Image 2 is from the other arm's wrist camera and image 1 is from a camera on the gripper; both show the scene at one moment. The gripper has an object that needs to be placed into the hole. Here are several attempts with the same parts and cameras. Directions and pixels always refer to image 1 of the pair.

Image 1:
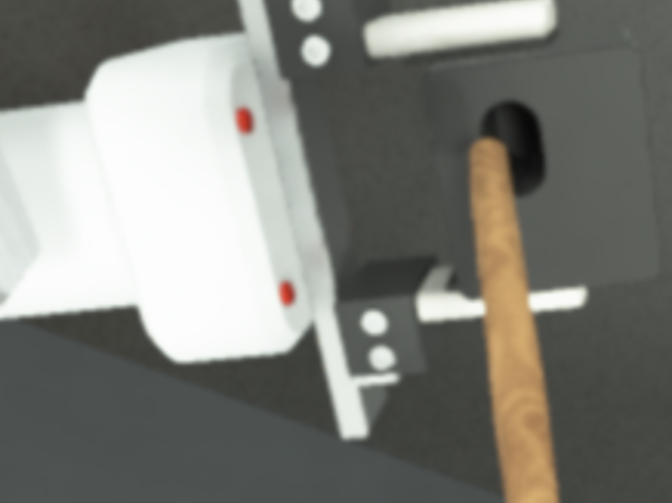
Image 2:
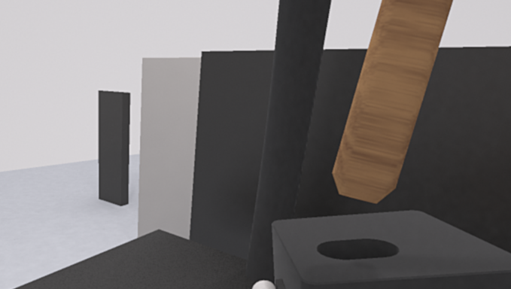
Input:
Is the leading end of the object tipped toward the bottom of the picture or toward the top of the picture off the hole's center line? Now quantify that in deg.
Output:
up, 18°
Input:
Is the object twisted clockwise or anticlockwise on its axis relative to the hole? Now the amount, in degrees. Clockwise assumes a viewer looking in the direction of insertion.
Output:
clockwise, 7°
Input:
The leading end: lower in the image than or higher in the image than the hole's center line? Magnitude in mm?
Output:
higher, 0.8 mm
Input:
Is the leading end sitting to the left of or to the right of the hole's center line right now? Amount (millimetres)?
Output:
left, 3.9 mm

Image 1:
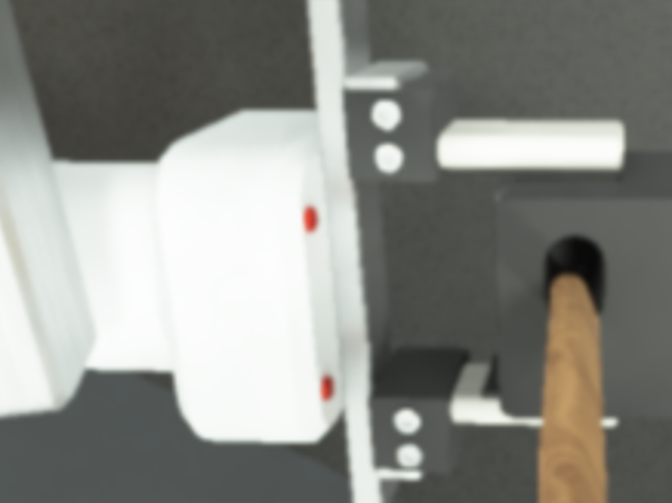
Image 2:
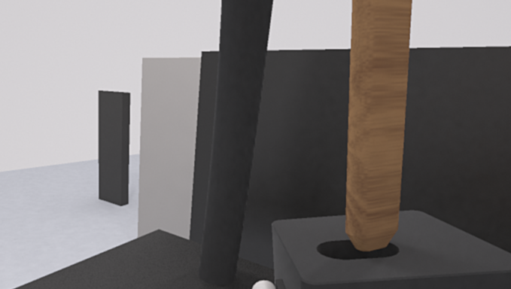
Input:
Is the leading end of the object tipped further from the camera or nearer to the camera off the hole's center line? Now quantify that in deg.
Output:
nearer, 2°
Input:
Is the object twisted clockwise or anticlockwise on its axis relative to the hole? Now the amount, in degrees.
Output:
anticlockwise, 21°
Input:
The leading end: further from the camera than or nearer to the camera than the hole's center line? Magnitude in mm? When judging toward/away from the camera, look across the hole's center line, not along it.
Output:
further, 3.3 mm
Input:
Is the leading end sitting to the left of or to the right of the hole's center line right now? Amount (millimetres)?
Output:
right, 0.1 mm

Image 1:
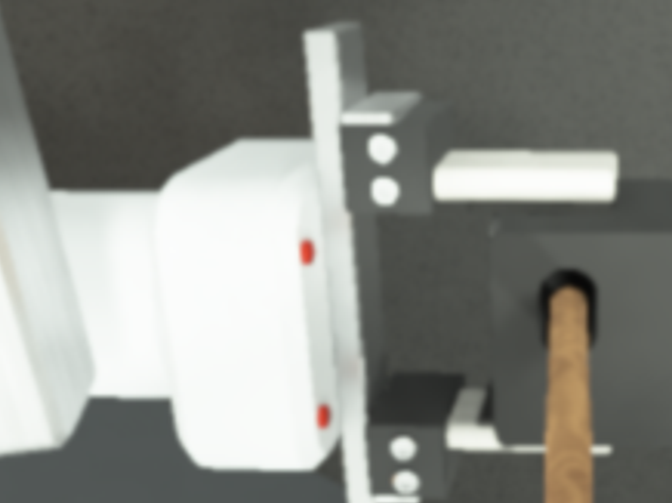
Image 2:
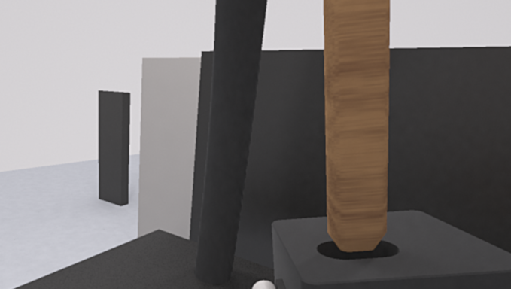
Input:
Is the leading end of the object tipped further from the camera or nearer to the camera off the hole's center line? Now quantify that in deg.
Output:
0°
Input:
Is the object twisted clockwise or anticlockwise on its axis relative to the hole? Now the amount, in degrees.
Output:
0°
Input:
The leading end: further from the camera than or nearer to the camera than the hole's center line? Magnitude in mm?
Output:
0.0 mm
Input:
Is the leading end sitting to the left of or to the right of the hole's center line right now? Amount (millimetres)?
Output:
0.0 mm

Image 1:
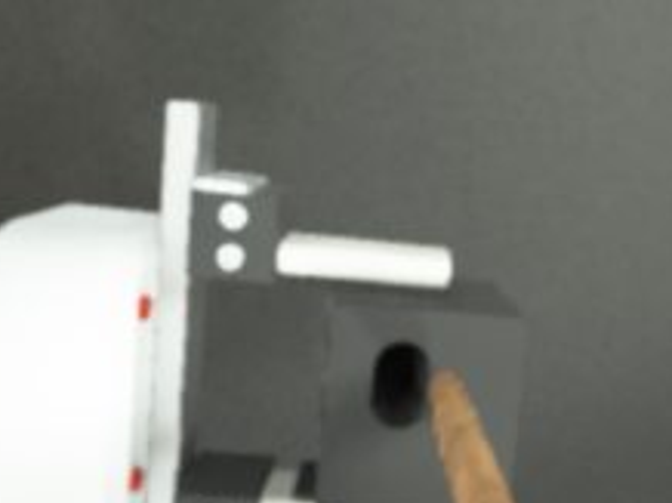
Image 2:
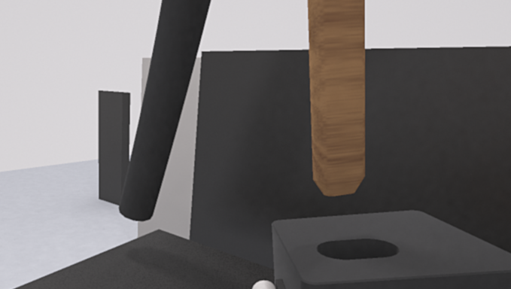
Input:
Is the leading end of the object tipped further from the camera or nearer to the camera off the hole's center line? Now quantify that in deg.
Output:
0°
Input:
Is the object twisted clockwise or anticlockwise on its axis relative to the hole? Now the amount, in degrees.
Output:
anticlockwise, 12°
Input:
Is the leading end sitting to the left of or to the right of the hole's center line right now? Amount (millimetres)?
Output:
right, 7.6 mm

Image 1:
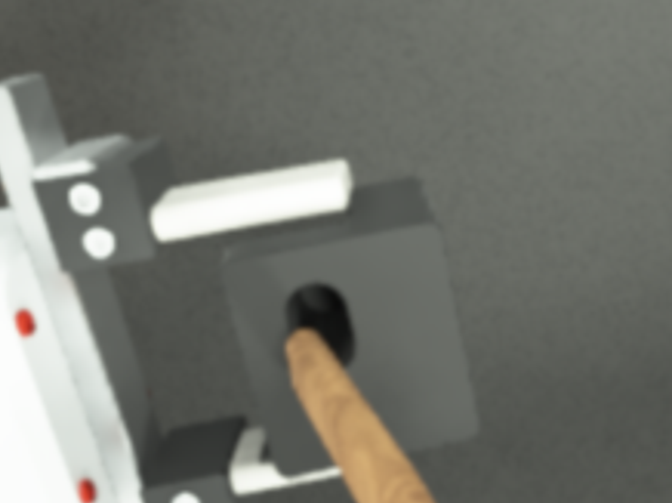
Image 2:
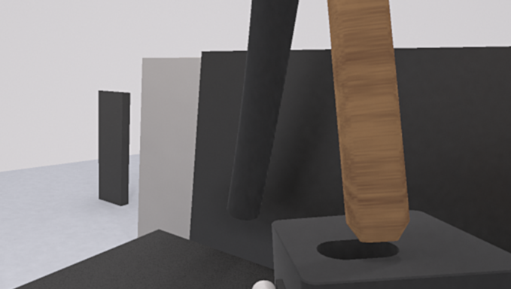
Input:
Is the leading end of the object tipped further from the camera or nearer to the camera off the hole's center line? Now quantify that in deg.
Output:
further, 3°
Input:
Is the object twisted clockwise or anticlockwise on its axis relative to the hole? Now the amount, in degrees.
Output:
clockwise, 4°
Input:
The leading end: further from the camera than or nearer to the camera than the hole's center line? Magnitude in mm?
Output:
further, 4.2 mm
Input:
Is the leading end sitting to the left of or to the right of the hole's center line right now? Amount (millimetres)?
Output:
left, 2.7 mm
